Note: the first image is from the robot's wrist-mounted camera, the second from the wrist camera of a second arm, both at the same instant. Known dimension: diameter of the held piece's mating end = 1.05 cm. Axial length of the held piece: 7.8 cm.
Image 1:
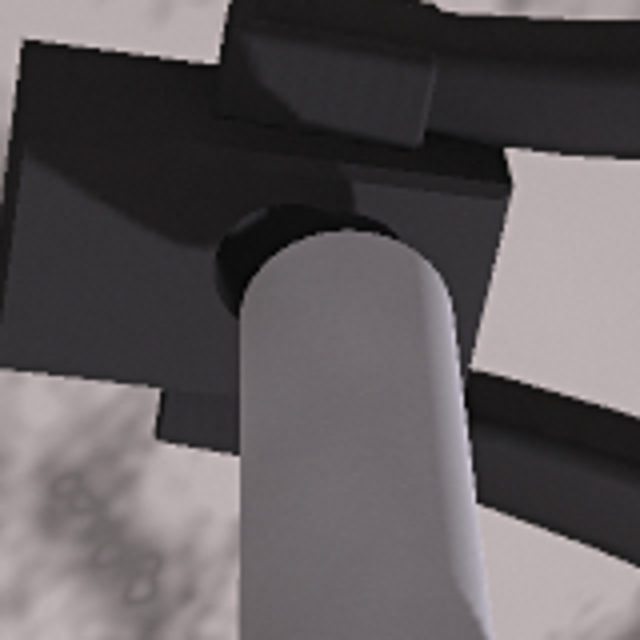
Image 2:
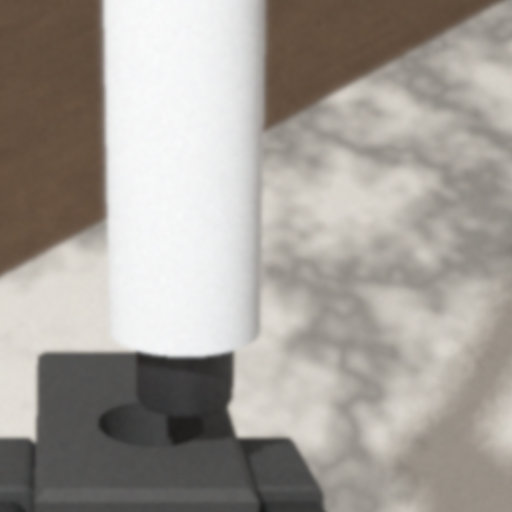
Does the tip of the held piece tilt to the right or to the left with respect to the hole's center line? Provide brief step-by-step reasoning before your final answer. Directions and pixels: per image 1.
Tip at [342, 268]
30 mm back along its center line: [356, 495]
If it were straight, that would be at [371, 485]
The difference has a component of 15.7 px to the left
At about 14.74 px/mm, that's 15.7 / 14.74 = 1.1 mm
Its tail end leans asin(1.1 / 30) = 2° that way, so its tip points to the right
So: Right
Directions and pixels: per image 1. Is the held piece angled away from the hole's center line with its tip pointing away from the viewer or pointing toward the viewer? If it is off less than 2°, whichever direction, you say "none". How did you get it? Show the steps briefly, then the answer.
If it were straight, the held piece would be seen about 30° from end-on
It's seen about 31° from end-on
Its tail end leans 31 - 30 = 1° away from the viewer, so its tip points toward the viewer
So: none
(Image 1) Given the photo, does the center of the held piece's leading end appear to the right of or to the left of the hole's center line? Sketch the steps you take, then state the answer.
Tip at [342, 268], hole at [288, 270]
Gap along the axis ≈ 4.5 mm
Pushed straight in, it lands at [339, 240]
Its miss has a component of 53.6 px to the right
Scale that way ≈ 12.64 px/mm
Offset = 53.6 / 12.64 = 4.2 mm
So: Right
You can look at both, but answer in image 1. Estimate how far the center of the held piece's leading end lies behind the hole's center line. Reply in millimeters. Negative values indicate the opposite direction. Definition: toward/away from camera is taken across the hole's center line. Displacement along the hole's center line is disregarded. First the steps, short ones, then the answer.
Image 1: tip at [342, 268], hole at [288, 270]
Image 2: tip at [184, 399], hole at [151, 423]
Let g be the gap along the axis, d the offset away from image 1's camera, and s the offset to the right in image 1
s ≈ 4.2 mm
In image 1 it looks 0.2 mm out along the axis: 0.49 g + 0.87 d - 0.02 s = 0.2
In image 2 it looks 2.8 mm out along the axis: 0.91 g - 0.15 d - 0.39 s = 2.8
Solving: g = 4.5 mm, d = -2.2 mm
So: -2.2
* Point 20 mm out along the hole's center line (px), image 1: [301, 405]
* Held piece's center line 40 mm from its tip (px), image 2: [184, 27]
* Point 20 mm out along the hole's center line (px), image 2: [156, 253]
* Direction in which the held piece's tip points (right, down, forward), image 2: [0.02, 0.97, 0.26]
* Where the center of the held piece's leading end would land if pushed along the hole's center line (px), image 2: [183, 437]
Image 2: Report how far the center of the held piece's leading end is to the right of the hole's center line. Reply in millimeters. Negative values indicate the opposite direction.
3.6
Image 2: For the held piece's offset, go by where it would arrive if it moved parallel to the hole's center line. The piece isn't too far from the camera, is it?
No, it isn't.
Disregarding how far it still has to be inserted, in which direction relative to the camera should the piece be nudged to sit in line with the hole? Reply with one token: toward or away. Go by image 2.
away
